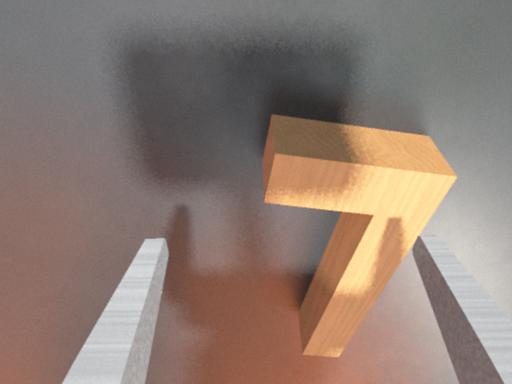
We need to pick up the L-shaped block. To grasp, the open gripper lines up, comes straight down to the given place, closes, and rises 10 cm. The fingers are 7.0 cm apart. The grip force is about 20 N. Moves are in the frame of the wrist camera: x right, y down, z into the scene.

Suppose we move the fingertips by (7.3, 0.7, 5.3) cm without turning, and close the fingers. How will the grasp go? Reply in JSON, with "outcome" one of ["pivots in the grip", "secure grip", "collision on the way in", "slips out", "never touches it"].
{"outcome": "collision on the way in"}
